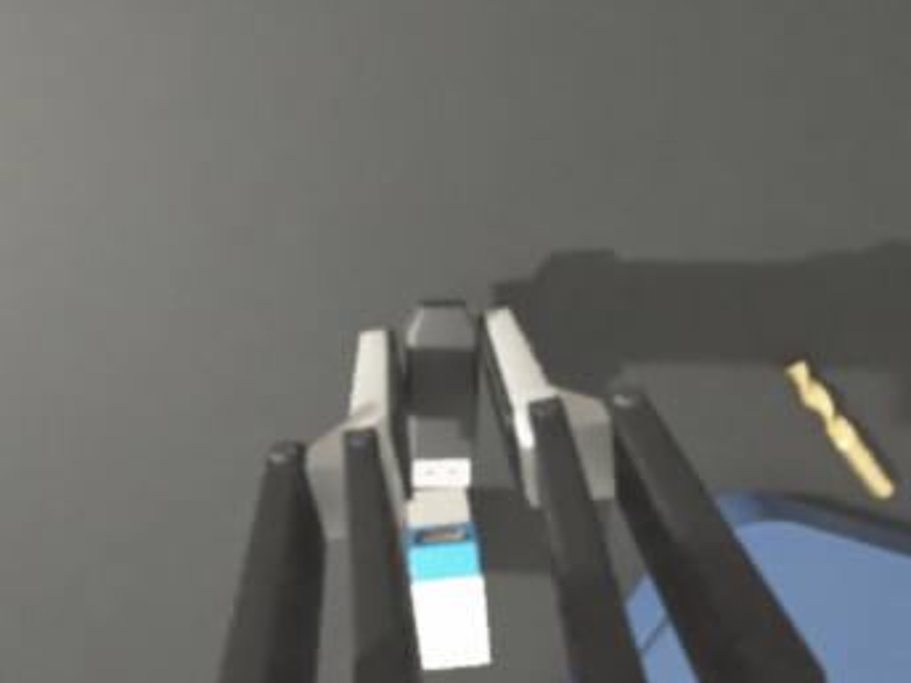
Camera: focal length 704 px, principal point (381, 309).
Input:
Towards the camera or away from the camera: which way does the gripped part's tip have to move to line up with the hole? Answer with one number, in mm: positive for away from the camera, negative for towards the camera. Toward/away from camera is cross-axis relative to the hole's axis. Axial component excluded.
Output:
3.0

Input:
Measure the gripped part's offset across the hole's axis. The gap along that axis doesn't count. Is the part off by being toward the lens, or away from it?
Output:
Toward the lens, 3.0 mm.

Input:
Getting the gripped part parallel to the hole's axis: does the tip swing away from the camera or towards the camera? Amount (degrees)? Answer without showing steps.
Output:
3° away

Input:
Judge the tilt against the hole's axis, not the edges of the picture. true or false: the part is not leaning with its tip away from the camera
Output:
true
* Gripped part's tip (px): (440, 481)
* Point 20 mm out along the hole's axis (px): (435, 478)
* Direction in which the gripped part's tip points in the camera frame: [0.02, 0.93, 0.37]
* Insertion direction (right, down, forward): [0.12, 0.90, 0.42]
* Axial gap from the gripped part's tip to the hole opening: 21.2 mm
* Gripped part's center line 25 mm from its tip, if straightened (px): (432, 400)
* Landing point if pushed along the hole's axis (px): (447, 542)
